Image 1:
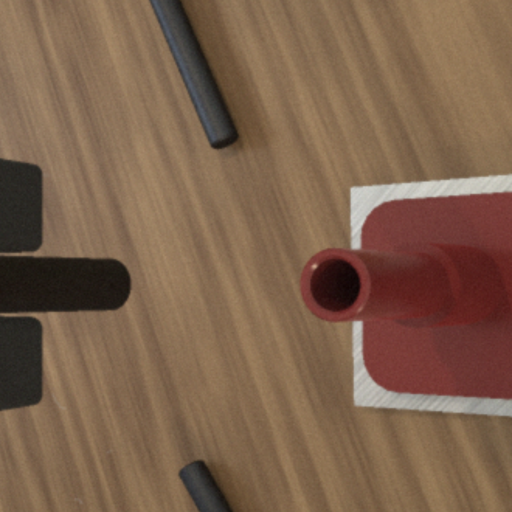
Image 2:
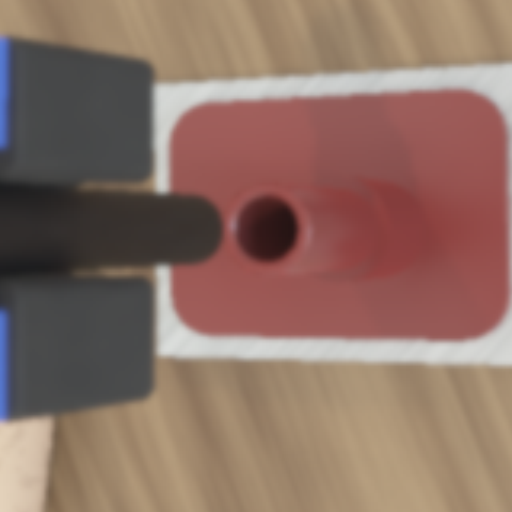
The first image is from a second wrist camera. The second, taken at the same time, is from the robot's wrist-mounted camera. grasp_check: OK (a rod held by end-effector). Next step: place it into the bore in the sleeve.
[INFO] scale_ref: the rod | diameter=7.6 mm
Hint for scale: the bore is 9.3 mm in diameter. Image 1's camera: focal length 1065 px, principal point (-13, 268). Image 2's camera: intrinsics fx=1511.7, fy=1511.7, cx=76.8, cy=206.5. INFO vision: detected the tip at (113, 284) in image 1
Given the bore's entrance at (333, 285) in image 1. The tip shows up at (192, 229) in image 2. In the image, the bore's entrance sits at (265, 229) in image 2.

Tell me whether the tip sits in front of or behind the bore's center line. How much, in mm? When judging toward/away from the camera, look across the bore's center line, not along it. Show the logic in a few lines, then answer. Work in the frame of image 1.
Image 1: tip at (113, 284), bore at (333, 285)
Image 2: tip at (192, 229), bore at (265, 229)
Let g be the gap along the axis, d the offset away from image 1's camera, and s the offset downward in image 1
s ≈ -0.1 mm
In image 1 it looks 30.6 mm out along the axis: 0.44 g + 0.9 d = 30.6
In image 2 it looks 7.7 mm out along the axis: 0.33 g - 0.95 d = 7.7
Solving: g = 50.3 mm, d = 9.4 mm
=> behind, 9.4 mm
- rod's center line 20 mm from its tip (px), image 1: (17, 284)
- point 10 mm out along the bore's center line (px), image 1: (305, 285)
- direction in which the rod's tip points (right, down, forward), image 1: [0.72, 0.01, 0.70]
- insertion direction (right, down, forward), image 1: [0.70, 0.01, 0.72]
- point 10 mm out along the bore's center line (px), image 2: (240, 229)
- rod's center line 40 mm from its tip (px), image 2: (24, 229)
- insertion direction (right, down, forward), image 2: [0.44, 0.01, 0.90]
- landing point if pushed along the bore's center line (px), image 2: (330, 229)
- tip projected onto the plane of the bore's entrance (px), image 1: (284, 284)
